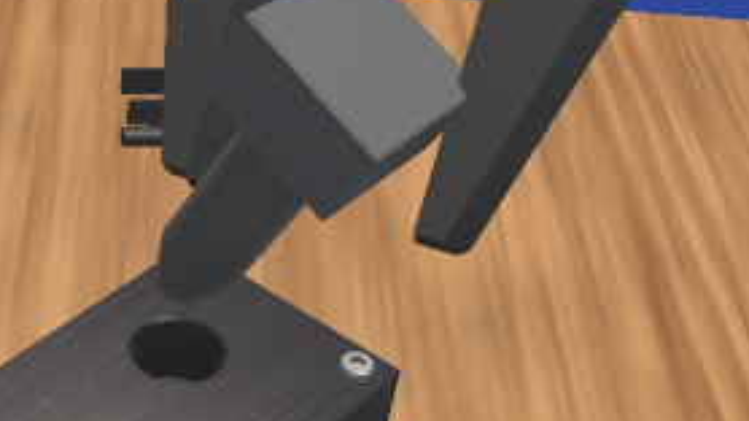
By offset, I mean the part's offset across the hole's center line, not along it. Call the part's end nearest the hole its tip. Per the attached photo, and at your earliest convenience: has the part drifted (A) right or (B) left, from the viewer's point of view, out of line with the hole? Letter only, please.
B
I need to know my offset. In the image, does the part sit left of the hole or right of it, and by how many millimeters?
Left of it, 1.0 mm
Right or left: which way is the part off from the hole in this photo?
It's off to the left.
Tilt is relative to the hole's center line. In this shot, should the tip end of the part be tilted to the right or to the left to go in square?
It should be tilted to the right.
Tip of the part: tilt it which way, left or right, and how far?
21° to the right
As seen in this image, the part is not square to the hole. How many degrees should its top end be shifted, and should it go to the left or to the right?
21 degrees, to the left
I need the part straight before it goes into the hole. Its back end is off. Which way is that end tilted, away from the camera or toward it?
Toward the camera.
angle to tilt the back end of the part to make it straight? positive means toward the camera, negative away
-14°
